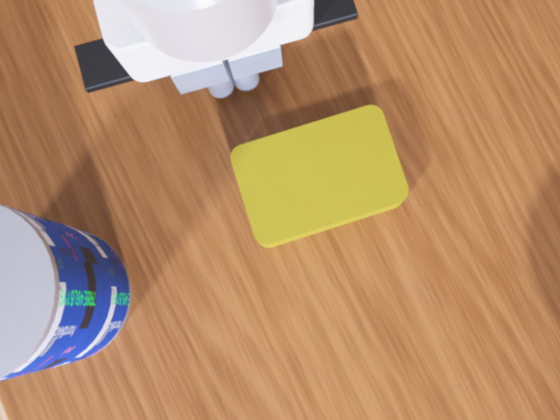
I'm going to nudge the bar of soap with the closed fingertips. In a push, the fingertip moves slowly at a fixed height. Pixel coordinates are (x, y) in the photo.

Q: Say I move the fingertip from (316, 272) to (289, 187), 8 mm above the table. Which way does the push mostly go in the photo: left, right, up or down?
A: up

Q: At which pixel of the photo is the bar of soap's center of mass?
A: (319, 177)

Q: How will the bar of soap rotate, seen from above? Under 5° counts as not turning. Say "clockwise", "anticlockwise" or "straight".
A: clockwise
